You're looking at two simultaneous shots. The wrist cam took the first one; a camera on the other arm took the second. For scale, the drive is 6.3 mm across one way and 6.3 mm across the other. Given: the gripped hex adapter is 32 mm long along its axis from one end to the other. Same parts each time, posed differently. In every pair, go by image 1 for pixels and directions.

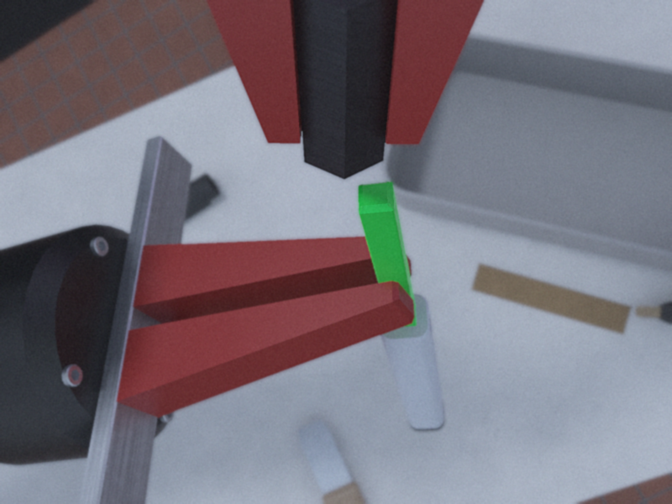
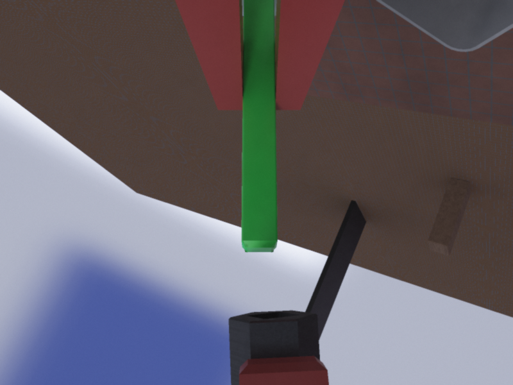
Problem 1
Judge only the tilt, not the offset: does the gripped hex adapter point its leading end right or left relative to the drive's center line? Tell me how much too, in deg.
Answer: 11 deg left
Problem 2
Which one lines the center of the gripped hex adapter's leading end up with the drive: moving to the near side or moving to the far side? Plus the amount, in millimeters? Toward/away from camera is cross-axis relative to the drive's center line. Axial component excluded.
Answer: 2.8 mm to the near side
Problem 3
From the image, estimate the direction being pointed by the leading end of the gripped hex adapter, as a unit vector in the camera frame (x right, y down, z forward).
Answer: [0.00, 0.53, 0.85]

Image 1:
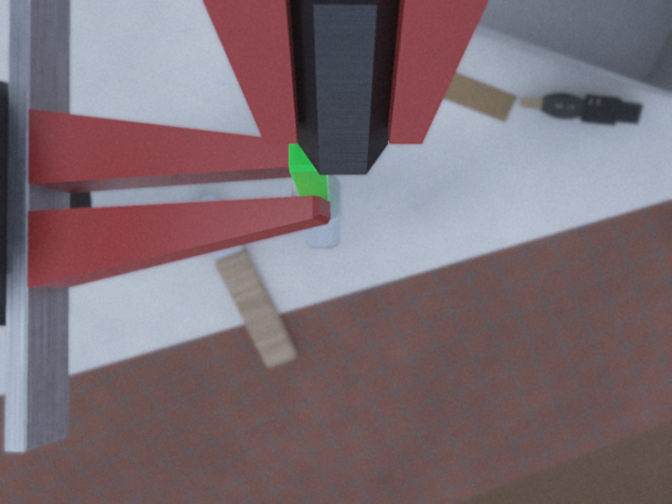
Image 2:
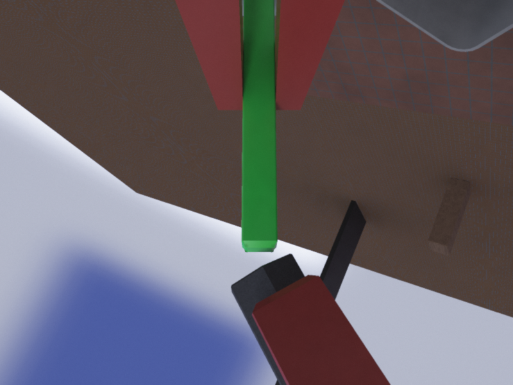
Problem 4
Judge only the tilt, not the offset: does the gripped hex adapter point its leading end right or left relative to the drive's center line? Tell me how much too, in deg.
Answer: 0 deg
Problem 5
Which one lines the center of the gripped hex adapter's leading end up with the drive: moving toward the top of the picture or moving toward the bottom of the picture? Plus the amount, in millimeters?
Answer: 0.3 mm down
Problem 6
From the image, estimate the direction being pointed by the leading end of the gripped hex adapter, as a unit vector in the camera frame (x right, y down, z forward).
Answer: [0.00, 0.53, 0.85]

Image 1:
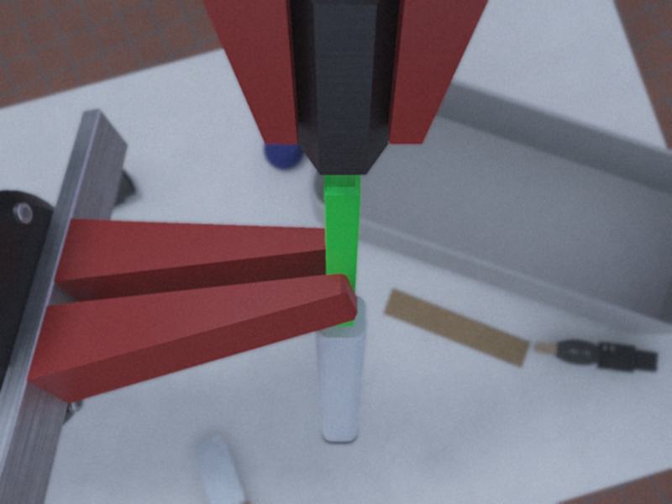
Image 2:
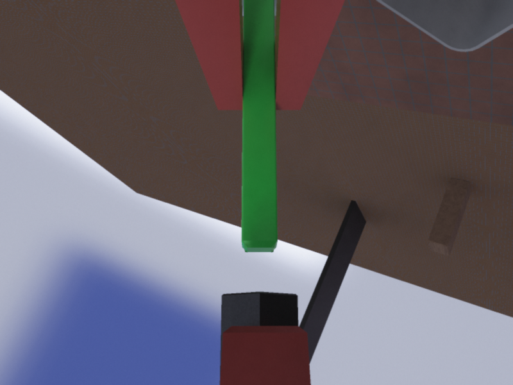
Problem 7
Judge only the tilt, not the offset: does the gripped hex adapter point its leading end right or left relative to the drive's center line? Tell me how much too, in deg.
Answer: 0 deg
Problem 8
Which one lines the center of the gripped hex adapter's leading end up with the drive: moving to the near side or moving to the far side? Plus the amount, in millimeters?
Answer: 0.0 mm
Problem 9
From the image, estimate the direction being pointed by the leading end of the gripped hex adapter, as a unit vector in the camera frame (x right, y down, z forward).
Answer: [0.00, 0.53, 0.85]
